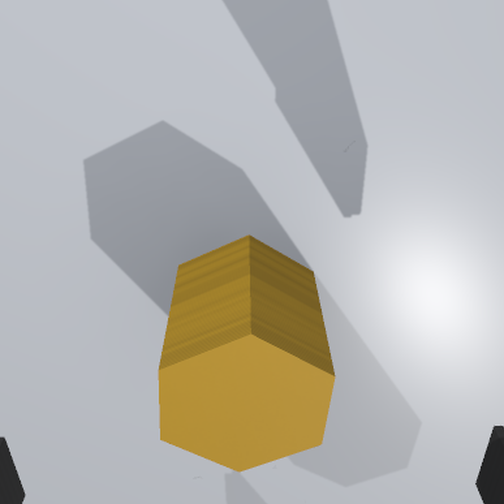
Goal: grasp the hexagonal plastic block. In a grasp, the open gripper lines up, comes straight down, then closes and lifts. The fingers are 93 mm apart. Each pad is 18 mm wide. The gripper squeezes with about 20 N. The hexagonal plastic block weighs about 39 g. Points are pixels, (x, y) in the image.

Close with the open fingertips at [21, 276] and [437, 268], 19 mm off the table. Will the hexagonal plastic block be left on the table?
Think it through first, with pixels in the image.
Way in: clear.
The fingers overlap it by 19 mm from their tips.
They meet a corner or a slope.
That's too steep for friction to hold.
Answer: Yes.
